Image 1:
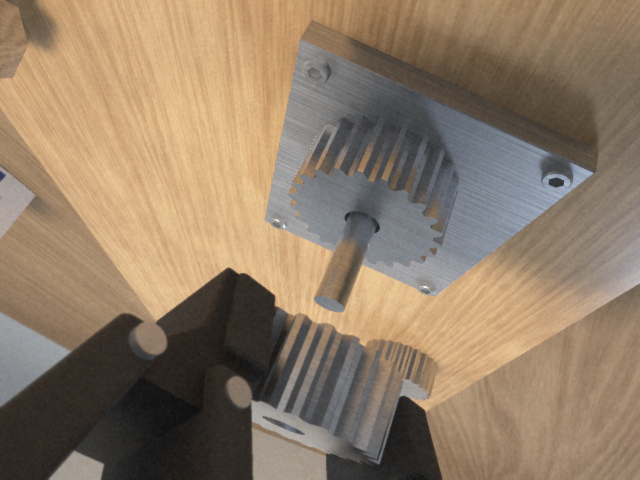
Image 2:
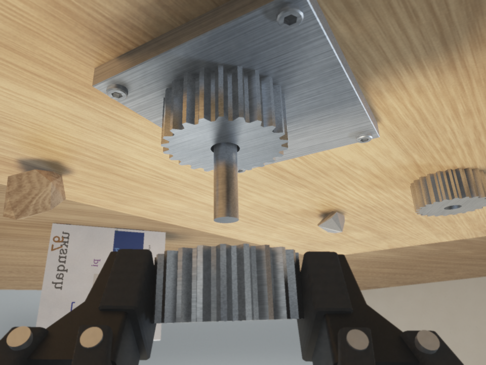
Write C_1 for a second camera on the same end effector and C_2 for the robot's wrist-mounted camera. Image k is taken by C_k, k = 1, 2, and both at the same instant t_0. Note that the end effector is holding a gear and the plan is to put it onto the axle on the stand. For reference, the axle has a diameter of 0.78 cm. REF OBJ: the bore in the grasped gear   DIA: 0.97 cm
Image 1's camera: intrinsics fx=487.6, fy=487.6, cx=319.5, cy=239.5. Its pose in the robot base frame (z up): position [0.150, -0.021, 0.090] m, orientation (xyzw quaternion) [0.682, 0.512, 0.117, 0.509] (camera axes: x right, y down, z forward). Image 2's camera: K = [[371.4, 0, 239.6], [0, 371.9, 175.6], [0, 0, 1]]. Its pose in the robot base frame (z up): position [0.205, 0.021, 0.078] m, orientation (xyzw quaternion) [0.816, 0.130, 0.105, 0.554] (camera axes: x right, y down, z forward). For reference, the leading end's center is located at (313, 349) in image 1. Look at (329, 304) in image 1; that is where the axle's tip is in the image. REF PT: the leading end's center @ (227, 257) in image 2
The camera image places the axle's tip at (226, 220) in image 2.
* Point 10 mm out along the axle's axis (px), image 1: (313, 342)
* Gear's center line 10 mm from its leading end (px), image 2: (227, 293)
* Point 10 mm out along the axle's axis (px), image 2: (226, 252)
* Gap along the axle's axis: 11.5 mm
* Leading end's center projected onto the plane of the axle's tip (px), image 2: (226, 219)
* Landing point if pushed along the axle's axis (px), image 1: (331, 304)

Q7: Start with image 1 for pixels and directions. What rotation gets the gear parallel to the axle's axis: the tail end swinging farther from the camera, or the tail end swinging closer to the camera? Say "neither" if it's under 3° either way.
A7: neither

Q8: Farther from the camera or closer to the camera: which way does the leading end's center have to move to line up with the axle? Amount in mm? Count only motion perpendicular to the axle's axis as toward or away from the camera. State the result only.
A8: 0.5 mm farther
